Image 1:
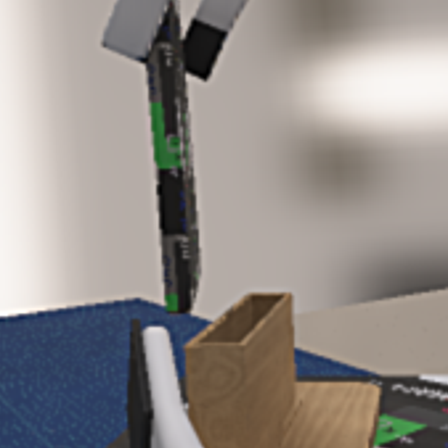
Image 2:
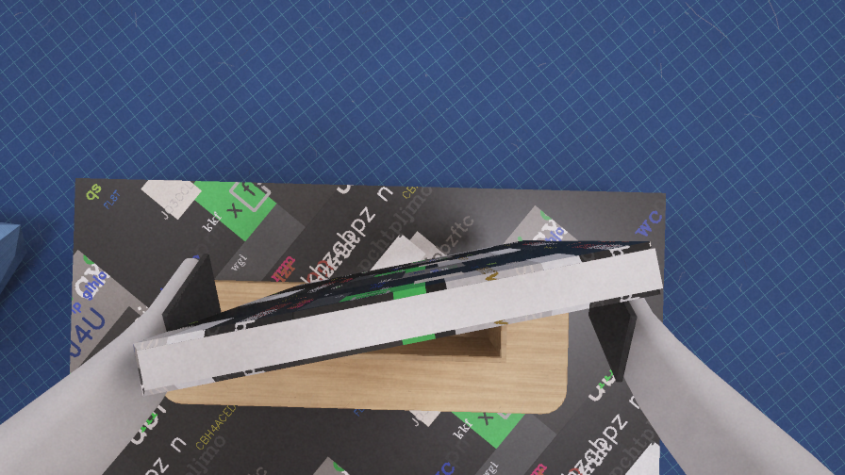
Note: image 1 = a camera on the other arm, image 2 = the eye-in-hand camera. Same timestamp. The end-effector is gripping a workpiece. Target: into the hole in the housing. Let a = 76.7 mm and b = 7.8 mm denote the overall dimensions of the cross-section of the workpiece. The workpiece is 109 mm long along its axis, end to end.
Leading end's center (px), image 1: (186, 293)
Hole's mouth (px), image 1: (246, 315)
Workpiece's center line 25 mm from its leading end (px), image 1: (180, 219)
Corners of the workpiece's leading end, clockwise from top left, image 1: (183, 278), (198, 277), (189, 314), (169, 315)
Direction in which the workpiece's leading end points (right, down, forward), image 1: [0.09, 0.99, 0.14]
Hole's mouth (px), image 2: (383, 335)
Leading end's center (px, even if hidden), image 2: (413, 273)
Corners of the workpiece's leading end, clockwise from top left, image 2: (301, 287), (521, 243), (525, 260), (304, 304)
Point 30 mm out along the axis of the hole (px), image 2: (375, 353)
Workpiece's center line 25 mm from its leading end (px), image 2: (411, 279)
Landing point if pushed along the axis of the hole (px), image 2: (413, 272)
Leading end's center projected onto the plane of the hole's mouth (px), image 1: (187, 310)

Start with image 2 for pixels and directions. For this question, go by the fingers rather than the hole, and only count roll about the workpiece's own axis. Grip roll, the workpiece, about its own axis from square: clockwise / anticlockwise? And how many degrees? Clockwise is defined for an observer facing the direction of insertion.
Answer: 11° anticlockwise

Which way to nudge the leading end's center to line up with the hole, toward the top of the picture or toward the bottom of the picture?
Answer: Down

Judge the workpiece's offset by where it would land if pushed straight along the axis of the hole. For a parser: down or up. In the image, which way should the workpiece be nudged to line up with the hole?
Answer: down

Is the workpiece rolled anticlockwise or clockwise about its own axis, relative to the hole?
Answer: Anticlockwise

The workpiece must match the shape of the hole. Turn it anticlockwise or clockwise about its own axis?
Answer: Clockwise

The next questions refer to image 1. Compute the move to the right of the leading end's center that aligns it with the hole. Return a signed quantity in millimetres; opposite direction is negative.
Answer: +19.1

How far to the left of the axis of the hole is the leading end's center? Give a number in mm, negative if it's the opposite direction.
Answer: +19.1
